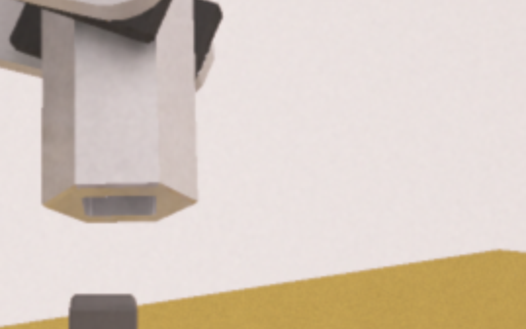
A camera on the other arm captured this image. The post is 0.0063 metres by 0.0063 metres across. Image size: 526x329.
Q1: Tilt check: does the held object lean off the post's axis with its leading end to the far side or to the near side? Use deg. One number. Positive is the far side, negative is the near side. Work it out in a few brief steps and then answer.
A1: If it were straight, the held object would be seen about 84° from end-on
It's seen about 106° from end-on
Its back end leans 106 - 84 = 22° to the far side, so its leading end points to the near side
Answer: -22
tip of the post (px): (103, 298)
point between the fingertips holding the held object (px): (190, 23)
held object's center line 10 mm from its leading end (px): (118, 103)
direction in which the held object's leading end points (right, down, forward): [0.01, 0.98, -0.20]
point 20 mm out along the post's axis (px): (103, 82)
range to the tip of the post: 9.9 cm
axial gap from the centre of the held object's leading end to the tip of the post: 8.7 mm
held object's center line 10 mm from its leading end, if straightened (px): (119, 96)
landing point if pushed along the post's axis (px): (119, 299)
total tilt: 21°
